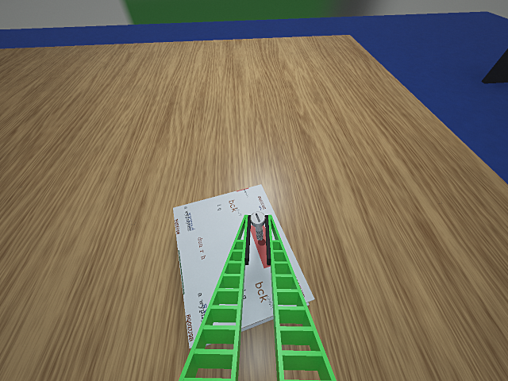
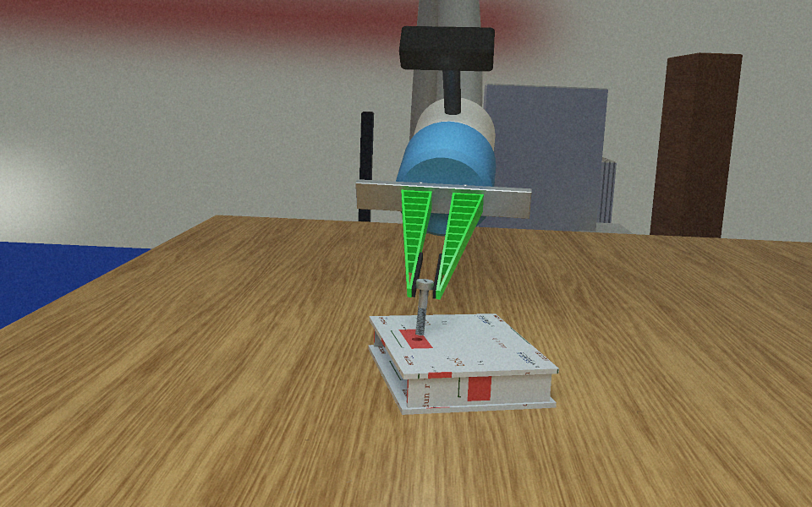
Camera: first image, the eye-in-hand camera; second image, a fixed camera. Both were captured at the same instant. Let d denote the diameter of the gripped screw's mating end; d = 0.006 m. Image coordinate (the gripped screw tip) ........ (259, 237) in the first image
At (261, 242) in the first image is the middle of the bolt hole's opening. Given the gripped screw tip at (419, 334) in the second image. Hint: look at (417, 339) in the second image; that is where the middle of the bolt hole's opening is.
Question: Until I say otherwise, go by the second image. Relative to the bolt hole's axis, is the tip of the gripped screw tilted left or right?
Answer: Left
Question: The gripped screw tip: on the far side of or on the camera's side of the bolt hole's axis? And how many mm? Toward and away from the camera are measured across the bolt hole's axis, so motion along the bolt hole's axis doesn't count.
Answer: Camera's side, 2 mm
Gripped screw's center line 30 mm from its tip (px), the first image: (258, 221)
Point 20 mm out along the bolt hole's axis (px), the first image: (262, 231)
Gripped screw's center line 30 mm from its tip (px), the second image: (424, 289)
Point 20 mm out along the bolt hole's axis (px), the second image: (418, 309)
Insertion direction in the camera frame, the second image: [-0.04, 0.98, 0.20]
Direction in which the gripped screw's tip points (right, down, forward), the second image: [-0.10, 0.98, 0.18]
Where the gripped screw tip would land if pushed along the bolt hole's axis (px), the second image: (419, 340)
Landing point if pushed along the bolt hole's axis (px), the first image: (259, 239)
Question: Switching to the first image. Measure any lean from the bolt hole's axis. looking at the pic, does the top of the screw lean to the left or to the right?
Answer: left
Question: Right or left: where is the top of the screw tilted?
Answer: left
